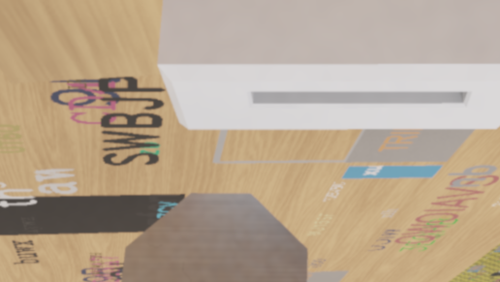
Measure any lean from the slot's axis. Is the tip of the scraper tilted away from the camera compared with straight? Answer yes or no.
yes

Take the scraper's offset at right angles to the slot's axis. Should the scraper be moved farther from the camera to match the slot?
No

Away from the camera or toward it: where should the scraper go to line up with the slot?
Toward it

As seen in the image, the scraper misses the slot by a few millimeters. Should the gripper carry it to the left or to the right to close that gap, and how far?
To the right, 18.4 mm

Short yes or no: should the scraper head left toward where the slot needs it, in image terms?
No
